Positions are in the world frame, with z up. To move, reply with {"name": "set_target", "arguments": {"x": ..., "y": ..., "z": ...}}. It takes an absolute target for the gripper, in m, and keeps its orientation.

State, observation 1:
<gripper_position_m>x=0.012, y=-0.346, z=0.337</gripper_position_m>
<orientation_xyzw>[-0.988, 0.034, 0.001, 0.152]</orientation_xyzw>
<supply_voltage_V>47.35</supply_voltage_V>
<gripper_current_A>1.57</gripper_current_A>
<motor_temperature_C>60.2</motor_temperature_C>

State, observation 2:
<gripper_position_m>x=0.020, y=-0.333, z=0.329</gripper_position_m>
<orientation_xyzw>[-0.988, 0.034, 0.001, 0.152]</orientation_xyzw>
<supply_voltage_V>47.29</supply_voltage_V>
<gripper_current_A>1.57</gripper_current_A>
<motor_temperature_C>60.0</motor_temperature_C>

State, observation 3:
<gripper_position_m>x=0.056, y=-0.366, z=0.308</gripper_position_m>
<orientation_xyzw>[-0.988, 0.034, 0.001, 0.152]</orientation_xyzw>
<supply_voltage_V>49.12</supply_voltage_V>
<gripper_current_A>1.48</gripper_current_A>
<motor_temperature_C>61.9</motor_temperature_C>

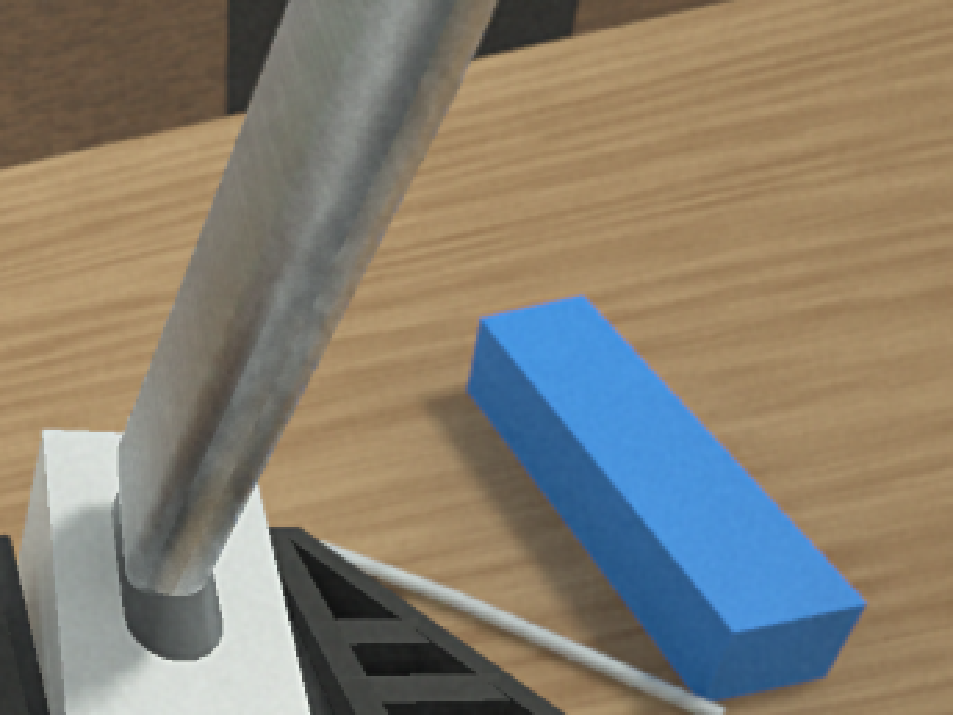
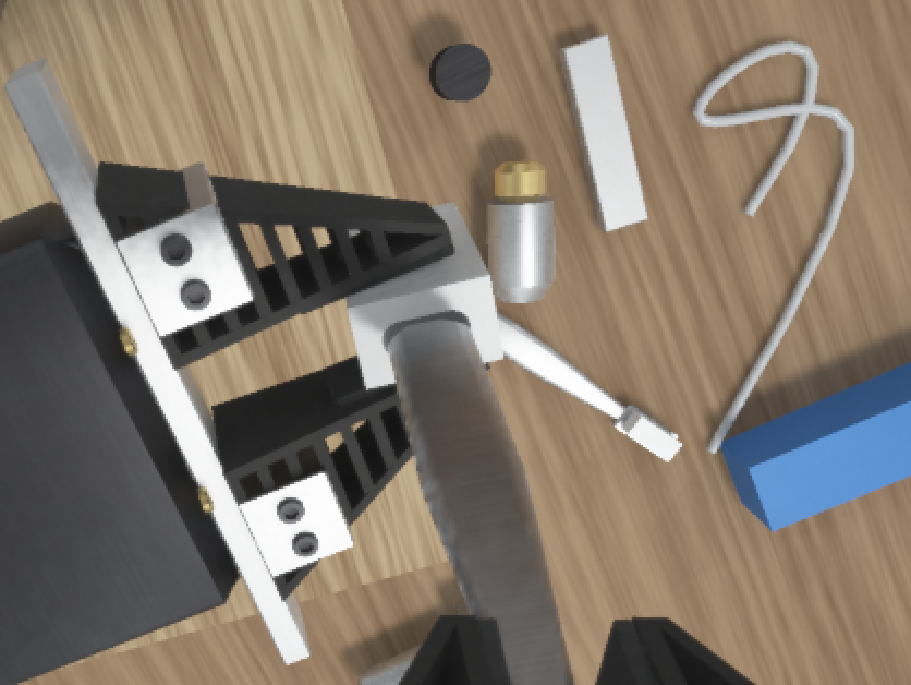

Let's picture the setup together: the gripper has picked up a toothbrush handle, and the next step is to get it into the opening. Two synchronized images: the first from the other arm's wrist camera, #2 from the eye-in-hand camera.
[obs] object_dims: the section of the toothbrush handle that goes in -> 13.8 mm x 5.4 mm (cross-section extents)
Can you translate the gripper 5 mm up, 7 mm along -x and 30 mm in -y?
{"name": "set_target", "arguments": {"x": 0.049, "y": -0.396, "z": 0.313}}

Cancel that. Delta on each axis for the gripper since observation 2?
x=0.036, y=-0.033, z=-0.021
